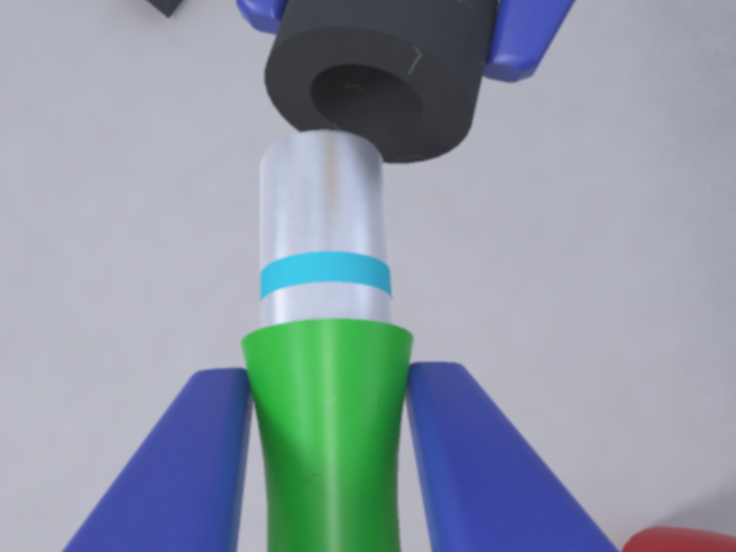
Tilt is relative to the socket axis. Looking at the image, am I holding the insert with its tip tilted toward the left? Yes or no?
Yes
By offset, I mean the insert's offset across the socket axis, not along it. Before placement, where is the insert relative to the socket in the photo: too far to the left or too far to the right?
It's too far to the left.
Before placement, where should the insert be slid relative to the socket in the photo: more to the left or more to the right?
It should be slid more to the right.
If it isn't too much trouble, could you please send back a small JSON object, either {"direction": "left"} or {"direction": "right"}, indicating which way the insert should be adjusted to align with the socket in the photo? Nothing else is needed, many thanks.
{"direction": "right"}
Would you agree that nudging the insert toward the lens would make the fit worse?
Yes
